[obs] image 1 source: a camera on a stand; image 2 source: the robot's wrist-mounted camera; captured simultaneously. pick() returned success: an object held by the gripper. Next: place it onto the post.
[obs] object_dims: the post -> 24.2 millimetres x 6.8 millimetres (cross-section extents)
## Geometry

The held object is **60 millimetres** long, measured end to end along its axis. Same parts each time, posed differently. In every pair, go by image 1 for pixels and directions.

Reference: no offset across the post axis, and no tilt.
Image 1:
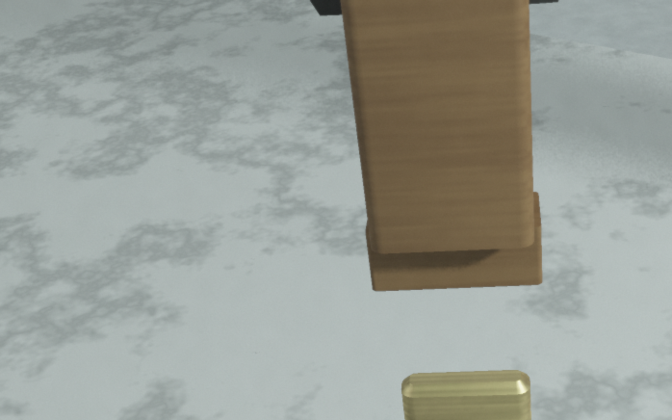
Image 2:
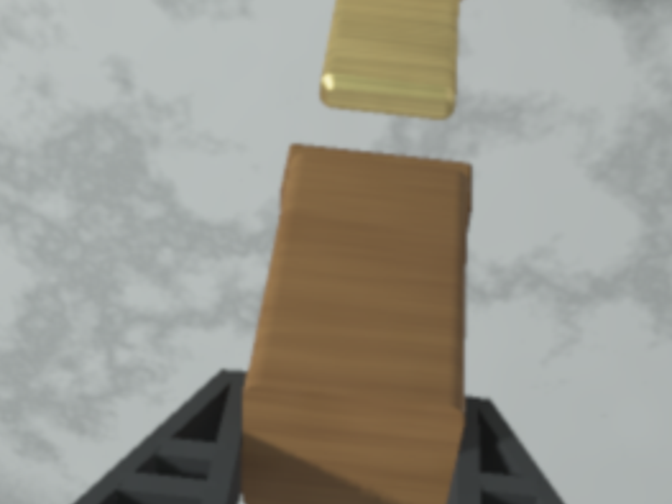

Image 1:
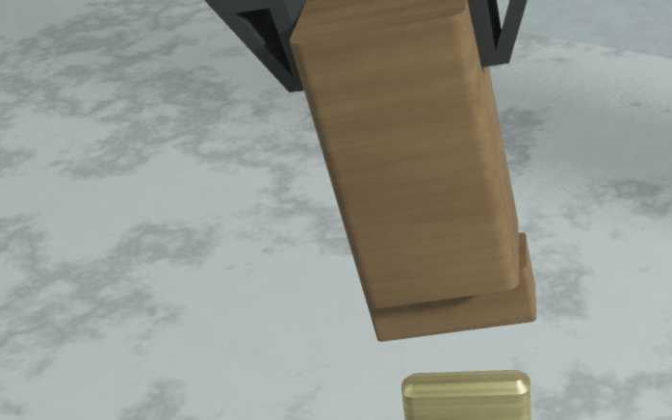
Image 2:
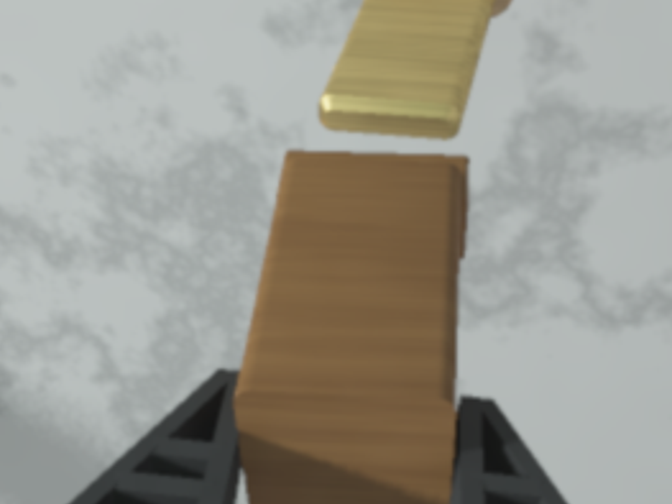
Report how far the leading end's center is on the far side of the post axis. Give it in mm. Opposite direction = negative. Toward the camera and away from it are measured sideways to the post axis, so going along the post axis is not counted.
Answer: 3.4

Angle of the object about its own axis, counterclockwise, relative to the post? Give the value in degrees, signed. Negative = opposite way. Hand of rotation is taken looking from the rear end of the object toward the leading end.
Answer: -1

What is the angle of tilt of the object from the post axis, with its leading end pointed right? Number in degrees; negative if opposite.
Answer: 8

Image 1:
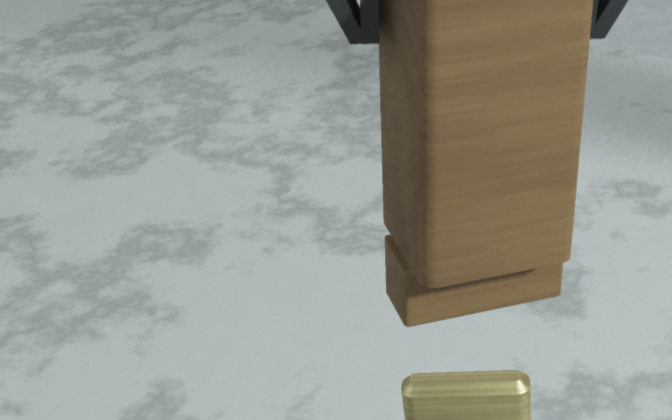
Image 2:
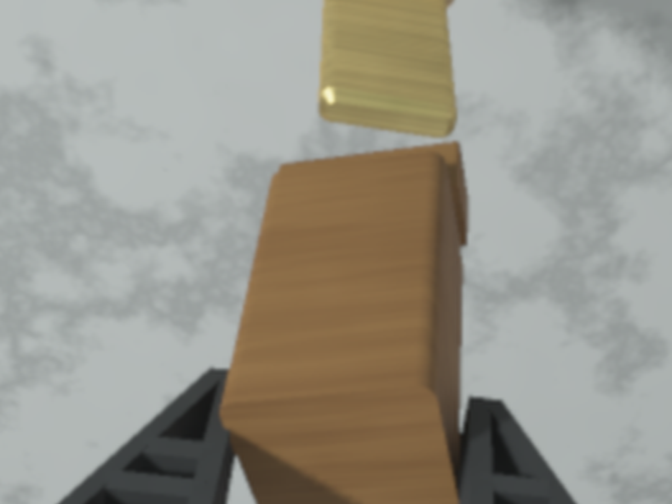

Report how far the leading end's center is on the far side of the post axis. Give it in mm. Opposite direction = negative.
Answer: -0.2

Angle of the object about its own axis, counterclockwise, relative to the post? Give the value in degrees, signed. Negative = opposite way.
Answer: 21

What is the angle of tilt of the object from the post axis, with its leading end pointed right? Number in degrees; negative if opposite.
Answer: -4
